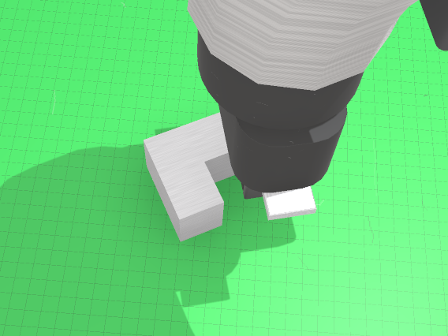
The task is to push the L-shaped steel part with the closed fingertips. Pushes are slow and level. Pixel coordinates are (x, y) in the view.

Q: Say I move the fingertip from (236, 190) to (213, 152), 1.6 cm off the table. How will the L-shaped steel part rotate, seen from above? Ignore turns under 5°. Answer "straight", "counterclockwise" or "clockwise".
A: counterclockwise
